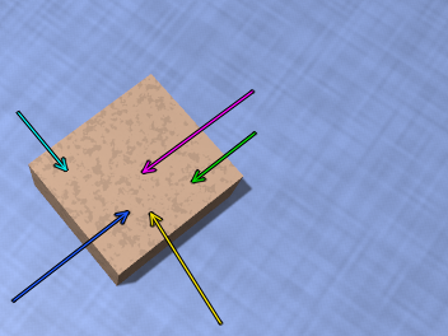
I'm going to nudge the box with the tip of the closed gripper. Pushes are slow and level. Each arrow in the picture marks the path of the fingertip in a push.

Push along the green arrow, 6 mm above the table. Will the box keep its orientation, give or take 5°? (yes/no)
no
